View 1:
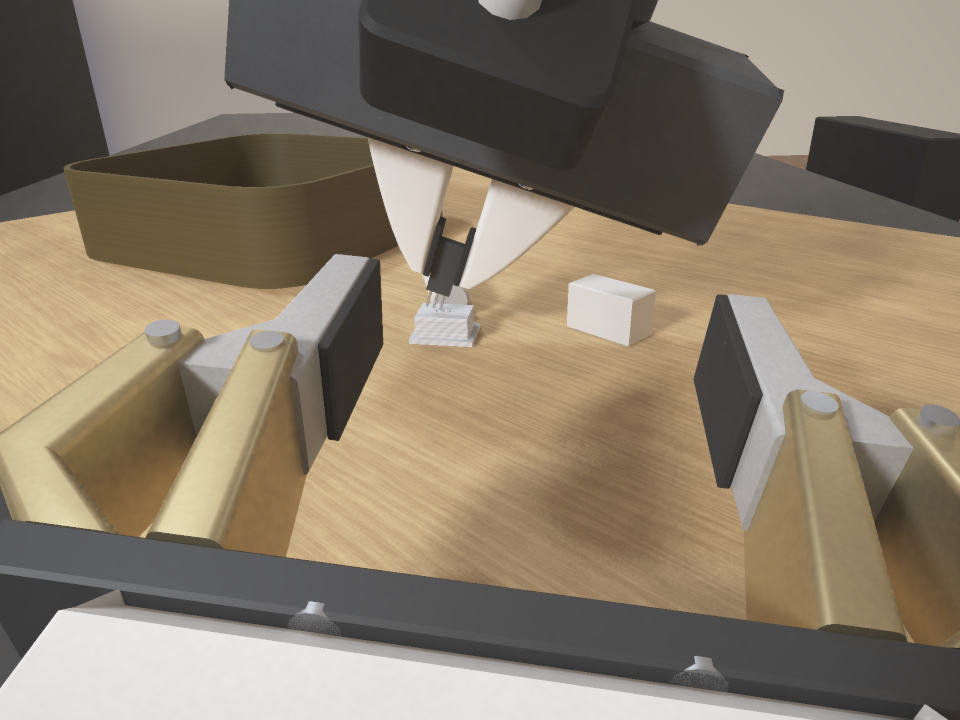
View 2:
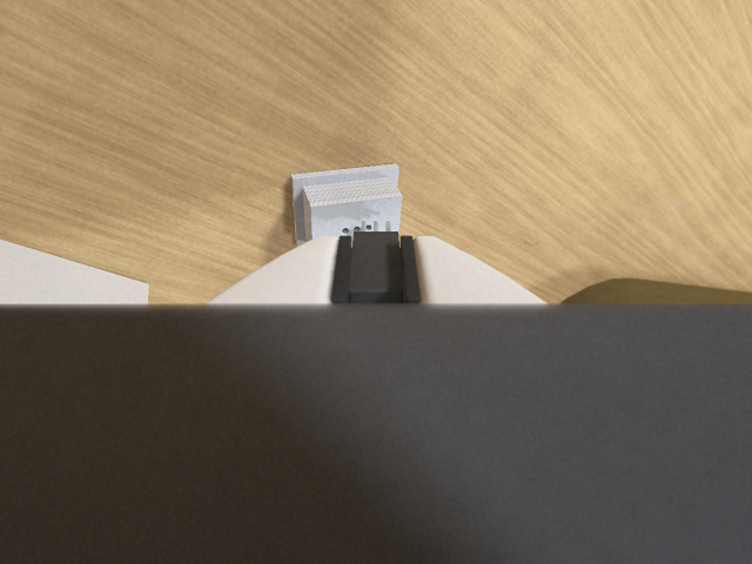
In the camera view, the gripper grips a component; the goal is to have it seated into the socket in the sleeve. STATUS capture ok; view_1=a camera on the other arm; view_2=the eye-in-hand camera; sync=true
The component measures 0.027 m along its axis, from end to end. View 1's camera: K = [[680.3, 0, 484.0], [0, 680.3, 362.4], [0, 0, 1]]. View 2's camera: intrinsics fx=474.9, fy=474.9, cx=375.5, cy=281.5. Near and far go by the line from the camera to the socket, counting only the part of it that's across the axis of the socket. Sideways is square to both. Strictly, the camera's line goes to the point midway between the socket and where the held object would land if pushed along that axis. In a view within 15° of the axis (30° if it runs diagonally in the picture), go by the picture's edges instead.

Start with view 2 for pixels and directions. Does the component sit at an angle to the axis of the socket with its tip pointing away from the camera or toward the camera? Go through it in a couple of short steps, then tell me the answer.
Tip at (376, 222)
20 mm back along its center line: (376, 274)
If it were straight, that would be at (410, 284)
The difference has a component of 20.1 px toward the camera
At about 4.0 px/mm, that's 20.1 / 4.0 = 5.0 mm
Its back end leans asin(5.0 / 20) = 14° that way, so its tip points away from the camera
=> away

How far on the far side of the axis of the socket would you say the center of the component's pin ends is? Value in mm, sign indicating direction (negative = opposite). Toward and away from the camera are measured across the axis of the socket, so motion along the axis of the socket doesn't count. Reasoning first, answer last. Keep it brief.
View 2: tip at (376, 222), socket at (357, 229)
View 1: tip at (433, 307), socket at (444, 310)
Let g be the gap along the axis, d the offset away from view 2's camera, and s the offset to the right in view 2
s ≈ 4.2 mm
In view 2 it looks 0.4 mm out along the axis: 0.62 g + 0.78 d - 0.03 s = 0.4
In view 1 it looks 1.3 mm out along the axis: 0.93 g + 0.35 d - 0.08 s = 1.3
Solving: g = 2.1 mm, d = -1.0 mm
=> -1.0

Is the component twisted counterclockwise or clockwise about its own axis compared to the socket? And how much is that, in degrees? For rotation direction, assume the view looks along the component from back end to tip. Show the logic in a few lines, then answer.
Across its tip, its midline runs from (361, 222) to (390, 222)
Matched to the socket, that would run from (361, 222) to (390, 223)
So it's rolled about 2° counterclockwise
=> counterclockwise, 2 degrees

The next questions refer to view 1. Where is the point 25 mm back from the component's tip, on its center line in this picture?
(450, 247)

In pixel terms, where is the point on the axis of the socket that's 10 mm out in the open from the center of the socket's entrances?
(443, 284)

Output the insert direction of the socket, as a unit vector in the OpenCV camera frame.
[0.01, 0.90, 0.43]

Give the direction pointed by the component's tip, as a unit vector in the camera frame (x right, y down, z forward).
[-0.28, 0.78, 0.56]

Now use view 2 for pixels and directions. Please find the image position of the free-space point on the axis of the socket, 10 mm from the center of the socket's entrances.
(371, 258)

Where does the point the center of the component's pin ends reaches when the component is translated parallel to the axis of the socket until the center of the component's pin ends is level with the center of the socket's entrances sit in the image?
(372, 217)

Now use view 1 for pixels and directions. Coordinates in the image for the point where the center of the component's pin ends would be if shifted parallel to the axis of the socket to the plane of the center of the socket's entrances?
(433, 313)
